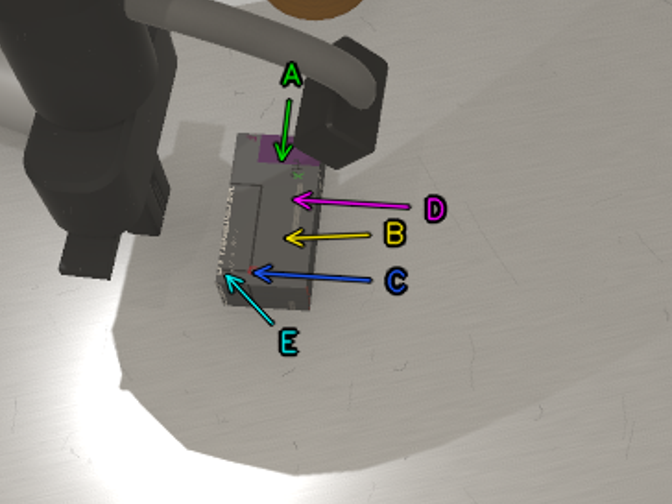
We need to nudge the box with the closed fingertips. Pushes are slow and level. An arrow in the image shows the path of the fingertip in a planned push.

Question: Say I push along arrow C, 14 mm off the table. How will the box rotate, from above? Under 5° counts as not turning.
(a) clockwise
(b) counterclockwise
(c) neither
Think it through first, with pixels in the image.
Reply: The push goes from (369, 280) to (255, 272).
In the image, it goes mostly left.
The center of mass is at (273, 221).
The push's line passes below the center of mass.
Pushing left, below the center of mass, turns it clockwise.
Answer: a
